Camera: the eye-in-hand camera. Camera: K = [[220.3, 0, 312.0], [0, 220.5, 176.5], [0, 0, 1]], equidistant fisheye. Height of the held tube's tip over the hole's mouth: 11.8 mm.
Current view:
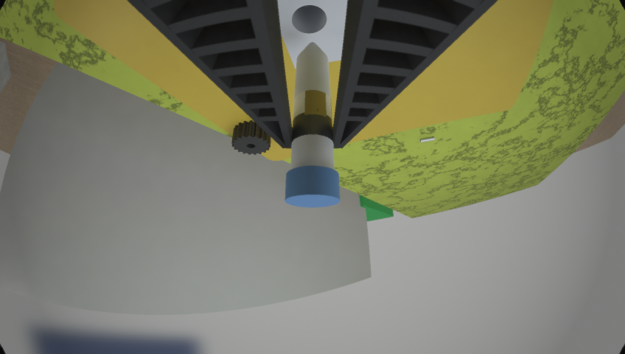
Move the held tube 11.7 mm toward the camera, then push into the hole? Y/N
No. Swing the held tube's rear end 2.6° right, pivoting on its tip. Then make that move, and slide it straight in.
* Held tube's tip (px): [312, 44]
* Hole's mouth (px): [309, 19]
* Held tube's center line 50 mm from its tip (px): [312, 109]
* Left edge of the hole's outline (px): [291, 21]
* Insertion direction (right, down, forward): [-0.04, -0.93, 0.36]
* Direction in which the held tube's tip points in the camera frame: [0.00, -0.94, 0.34]
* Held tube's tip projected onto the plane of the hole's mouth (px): [311, 34]
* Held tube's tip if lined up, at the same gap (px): [310, 29]
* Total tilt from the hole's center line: 2.8°
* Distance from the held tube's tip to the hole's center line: 11.7 mm
